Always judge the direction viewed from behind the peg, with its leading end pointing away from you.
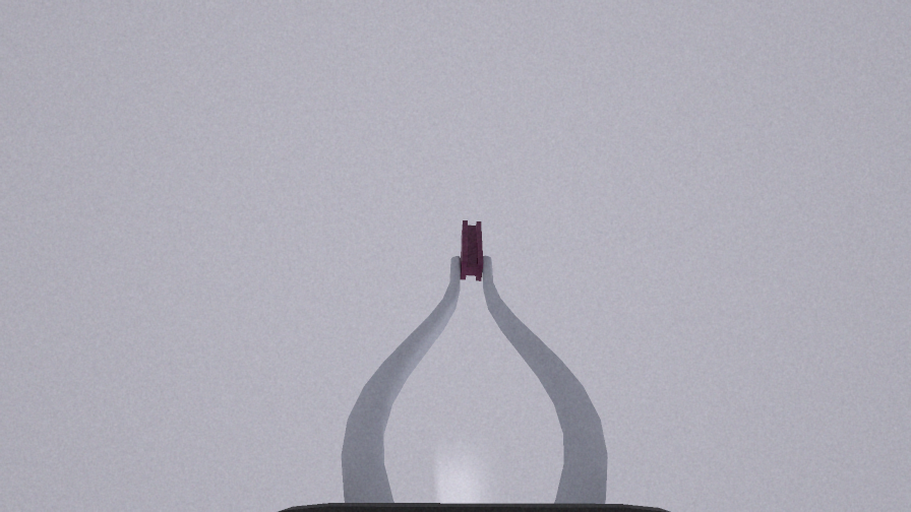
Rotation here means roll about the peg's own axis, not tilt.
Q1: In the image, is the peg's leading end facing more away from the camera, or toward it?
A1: Away
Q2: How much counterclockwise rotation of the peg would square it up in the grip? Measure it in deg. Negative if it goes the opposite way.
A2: 6
